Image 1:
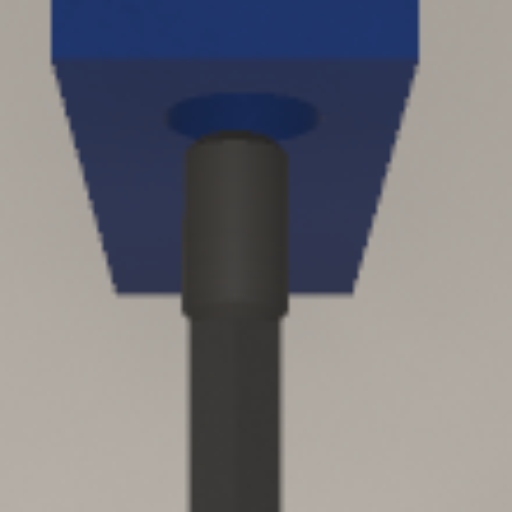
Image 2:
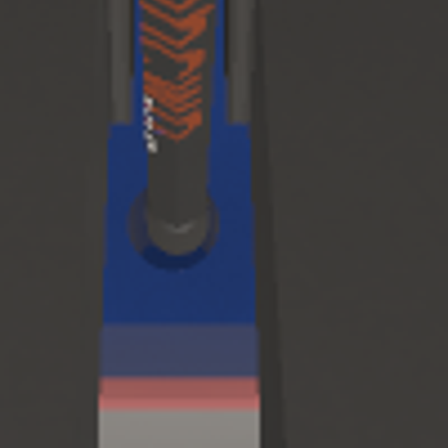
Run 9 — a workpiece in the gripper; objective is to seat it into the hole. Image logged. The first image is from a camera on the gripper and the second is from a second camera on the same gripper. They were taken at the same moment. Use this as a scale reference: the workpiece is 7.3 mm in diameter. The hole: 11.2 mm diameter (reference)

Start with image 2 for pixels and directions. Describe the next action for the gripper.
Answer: It's lined up and straight, so guide it straight in.

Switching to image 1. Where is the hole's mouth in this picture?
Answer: [242, 119]

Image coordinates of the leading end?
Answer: [235, 142]

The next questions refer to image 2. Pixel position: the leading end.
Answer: [177, 225]

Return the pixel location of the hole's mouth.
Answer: [173, 223]

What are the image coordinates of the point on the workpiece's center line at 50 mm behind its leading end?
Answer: [178, 92]

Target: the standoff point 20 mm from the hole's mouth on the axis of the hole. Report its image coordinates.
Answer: [173, 177]

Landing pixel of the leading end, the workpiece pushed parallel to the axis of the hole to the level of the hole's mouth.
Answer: [177, 229]

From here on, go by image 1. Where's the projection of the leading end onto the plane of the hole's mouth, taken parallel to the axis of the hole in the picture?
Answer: [235, 115]
